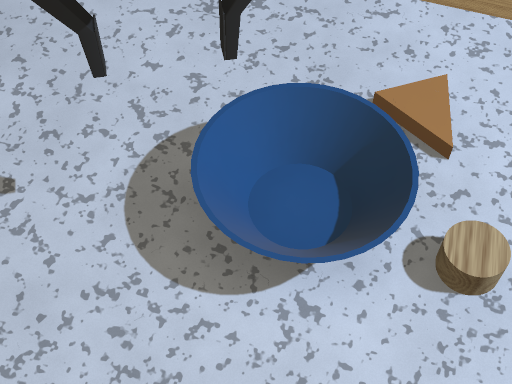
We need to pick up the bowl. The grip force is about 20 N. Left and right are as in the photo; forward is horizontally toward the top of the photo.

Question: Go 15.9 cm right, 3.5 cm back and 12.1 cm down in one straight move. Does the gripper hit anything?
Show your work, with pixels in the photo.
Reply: Path of the gripper's tip: [164, 60] to [461, 262]
Height above the table: 13.3 cm to 1.3 cm
After 16.0 cm, a finger hits the bowl at [364, 242].
Answer: Yes
